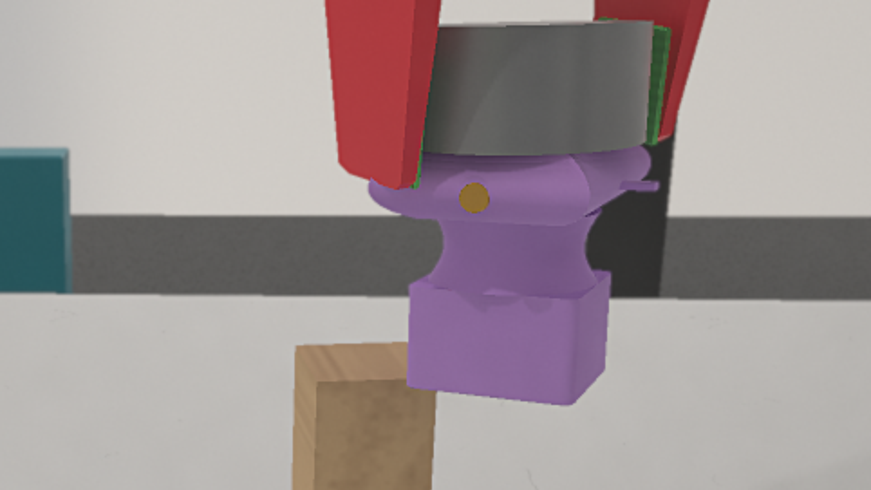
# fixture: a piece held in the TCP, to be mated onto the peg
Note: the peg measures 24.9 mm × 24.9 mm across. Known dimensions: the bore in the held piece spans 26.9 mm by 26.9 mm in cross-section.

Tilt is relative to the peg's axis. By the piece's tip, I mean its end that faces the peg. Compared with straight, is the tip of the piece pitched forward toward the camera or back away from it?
The tip is pitched forward toward the camera.
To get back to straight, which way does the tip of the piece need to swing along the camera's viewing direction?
Away from the camera
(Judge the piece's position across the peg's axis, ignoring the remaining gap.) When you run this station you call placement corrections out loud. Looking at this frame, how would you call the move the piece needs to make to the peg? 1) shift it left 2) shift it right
1
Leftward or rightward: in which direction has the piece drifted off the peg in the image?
Rightward
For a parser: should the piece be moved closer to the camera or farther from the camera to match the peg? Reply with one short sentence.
It should be moved farther from the camera.
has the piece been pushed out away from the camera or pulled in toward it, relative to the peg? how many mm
pulled in toward the camera, 16.5 mm
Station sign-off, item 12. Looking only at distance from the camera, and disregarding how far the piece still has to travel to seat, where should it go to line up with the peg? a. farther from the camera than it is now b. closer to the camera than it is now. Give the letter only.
a
